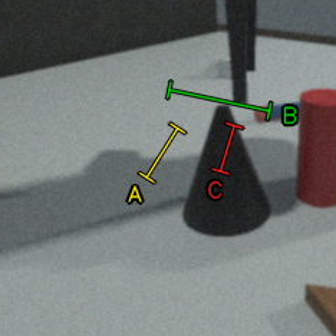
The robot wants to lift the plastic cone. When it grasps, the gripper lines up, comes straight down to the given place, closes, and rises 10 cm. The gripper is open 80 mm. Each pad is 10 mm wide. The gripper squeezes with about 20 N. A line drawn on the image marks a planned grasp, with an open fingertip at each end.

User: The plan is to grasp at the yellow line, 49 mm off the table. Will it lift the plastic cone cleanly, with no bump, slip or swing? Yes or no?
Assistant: No
